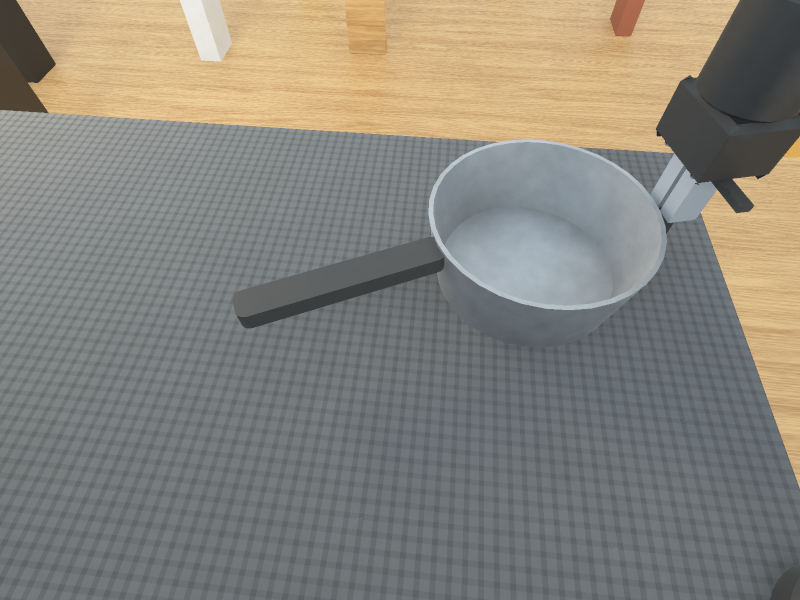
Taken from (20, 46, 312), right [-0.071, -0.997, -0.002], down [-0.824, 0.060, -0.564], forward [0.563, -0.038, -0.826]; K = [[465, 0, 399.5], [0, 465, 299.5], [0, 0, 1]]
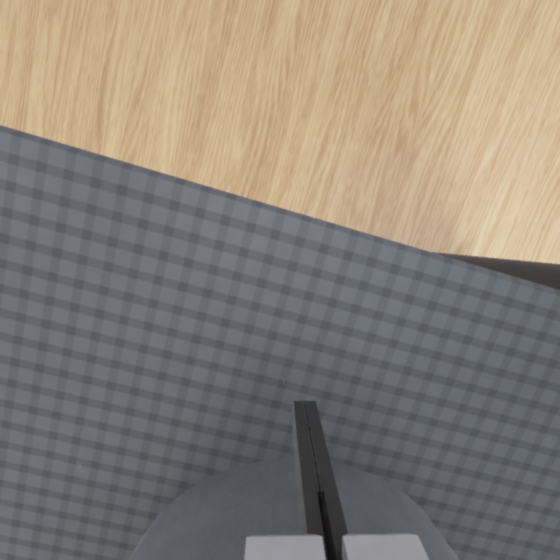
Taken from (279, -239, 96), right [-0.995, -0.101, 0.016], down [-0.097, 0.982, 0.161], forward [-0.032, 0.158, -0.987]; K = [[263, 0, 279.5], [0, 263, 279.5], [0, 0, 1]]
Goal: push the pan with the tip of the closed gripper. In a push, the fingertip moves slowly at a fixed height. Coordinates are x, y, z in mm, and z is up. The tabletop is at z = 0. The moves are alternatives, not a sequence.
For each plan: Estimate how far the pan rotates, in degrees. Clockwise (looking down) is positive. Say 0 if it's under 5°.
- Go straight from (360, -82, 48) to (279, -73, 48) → 0
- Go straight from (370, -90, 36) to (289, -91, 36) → 8
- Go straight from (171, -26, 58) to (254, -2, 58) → 28
